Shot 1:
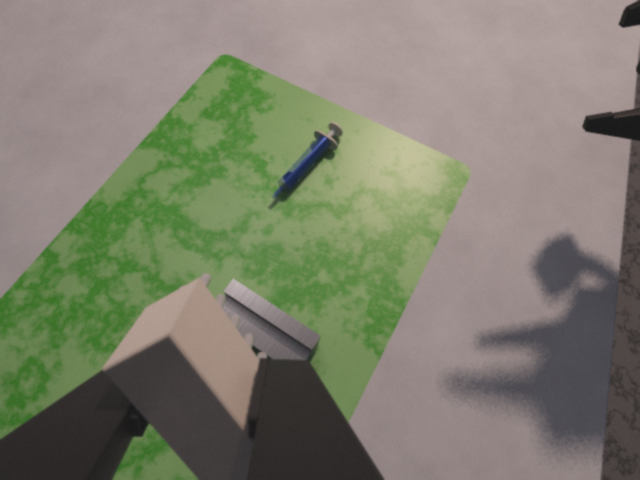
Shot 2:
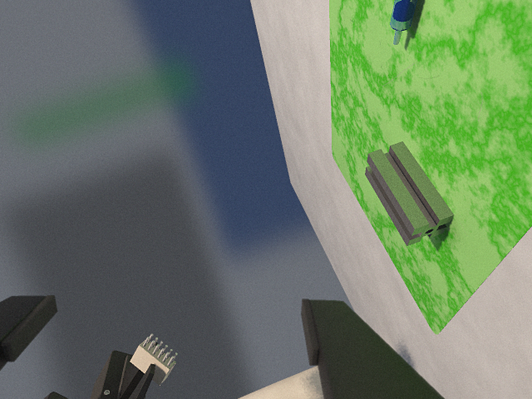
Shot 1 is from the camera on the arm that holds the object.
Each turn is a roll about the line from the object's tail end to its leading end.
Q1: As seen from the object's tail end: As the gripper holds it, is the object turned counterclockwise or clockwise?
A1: counterclockwise
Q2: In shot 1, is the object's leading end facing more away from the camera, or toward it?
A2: away
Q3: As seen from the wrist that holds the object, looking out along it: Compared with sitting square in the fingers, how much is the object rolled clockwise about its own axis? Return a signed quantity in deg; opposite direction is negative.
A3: -31
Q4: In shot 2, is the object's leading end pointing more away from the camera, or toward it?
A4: toward
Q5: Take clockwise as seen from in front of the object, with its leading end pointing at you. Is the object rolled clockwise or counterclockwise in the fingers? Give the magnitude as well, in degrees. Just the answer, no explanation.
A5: clockwise, 31°
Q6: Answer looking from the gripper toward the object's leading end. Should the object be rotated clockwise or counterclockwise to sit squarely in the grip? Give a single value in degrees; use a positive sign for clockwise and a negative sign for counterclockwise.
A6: 31
